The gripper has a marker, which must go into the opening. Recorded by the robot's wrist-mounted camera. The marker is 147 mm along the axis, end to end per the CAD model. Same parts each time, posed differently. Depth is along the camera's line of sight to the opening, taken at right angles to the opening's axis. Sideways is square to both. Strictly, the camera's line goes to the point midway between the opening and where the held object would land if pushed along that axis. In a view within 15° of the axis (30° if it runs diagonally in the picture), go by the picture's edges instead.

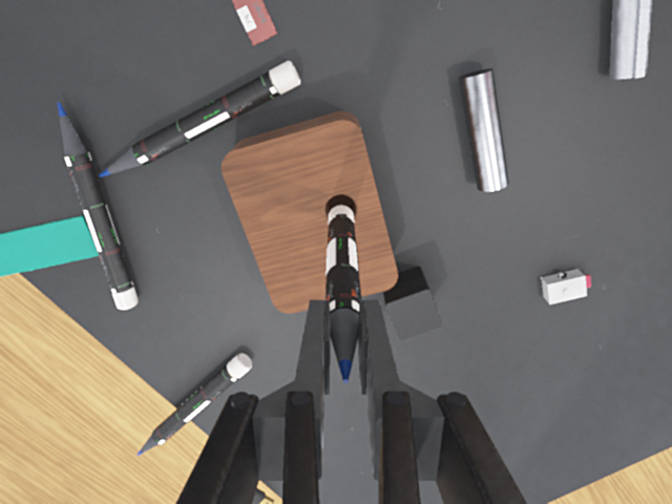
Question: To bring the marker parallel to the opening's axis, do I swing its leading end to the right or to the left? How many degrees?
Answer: 0°
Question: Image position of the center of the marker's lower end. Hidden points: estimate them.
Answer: (341, 216)
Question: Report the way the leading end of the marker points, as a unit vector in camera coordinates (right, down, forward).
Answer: [0.00, -0.42, 0.91]

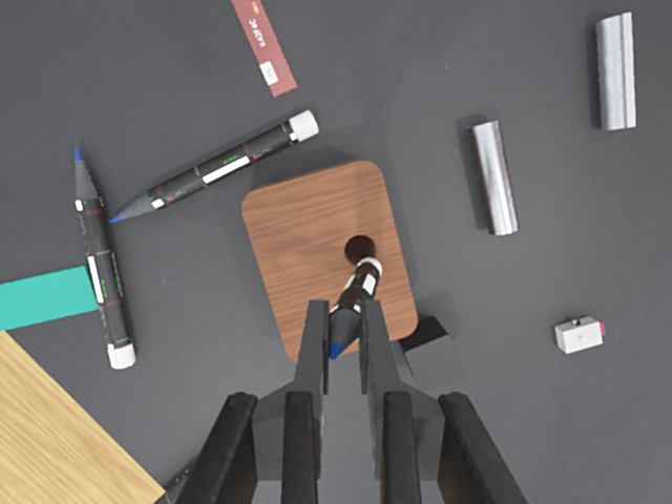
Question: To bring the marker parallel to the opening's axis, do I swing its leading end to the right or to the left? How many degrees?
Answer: Left, 9°
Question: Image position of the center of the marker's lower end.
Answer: (369, 269)
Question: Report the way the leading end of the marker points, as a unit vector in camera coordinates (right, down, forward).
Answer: [0.15, -0.15, 0.98]

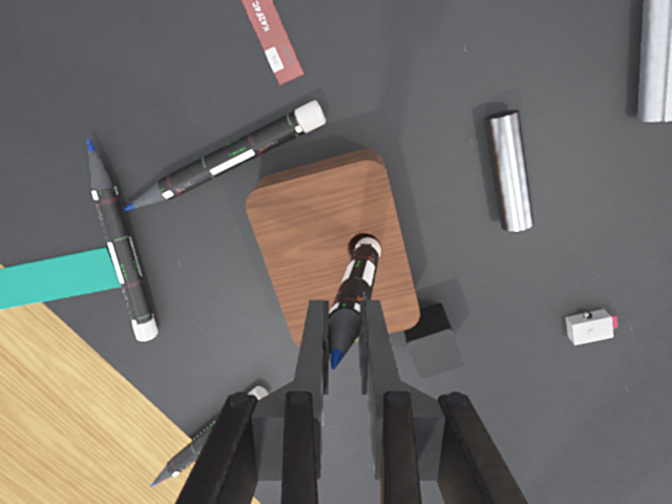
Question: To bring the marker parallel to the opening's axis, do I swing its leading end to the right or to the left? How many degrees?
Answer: Left, 5°
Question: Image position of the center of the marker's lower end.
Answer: (368, 249)
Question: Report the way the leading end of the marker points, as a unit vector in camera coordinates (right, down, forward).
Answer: [0.14, -0.25, 0.96]

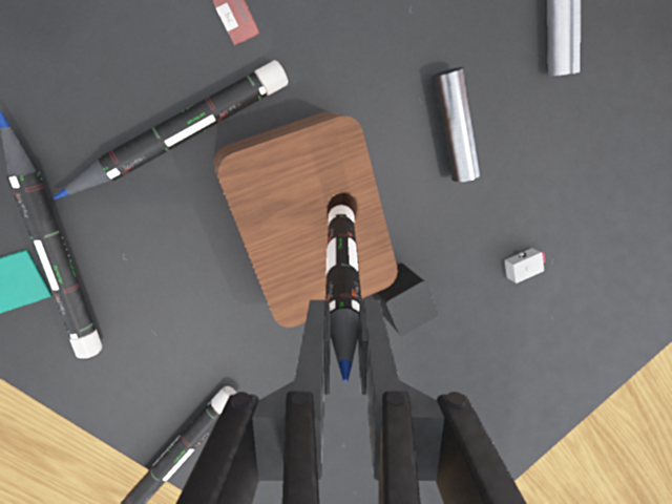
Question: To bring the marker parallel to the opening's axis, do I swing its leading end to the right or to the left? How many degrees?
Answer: Left, 18°
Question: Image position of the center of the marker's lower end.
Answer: (341, 216)
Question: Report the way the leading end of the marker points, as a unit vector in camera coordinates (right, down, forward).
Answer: [0.00, -0.42, 0.91]

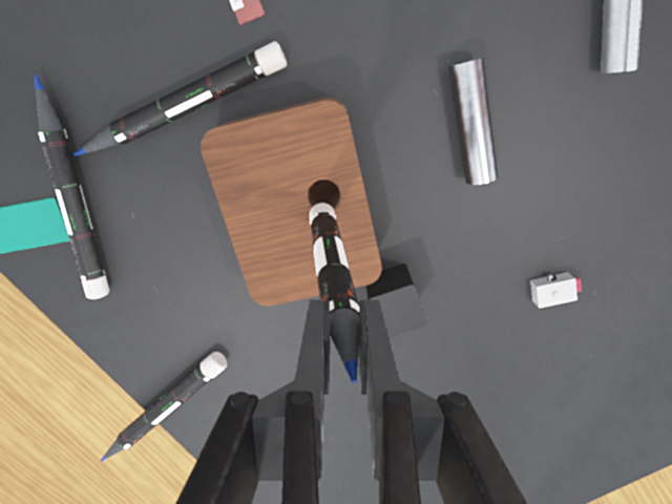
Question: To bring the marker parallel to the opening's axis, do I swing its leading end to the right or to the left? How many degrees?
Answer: Right, 6°
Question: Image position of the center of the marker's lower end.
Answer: (321, 214)
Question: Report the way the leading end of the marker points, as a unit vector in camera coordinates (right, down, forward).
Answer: [-0.10, -0.43, 0.90]
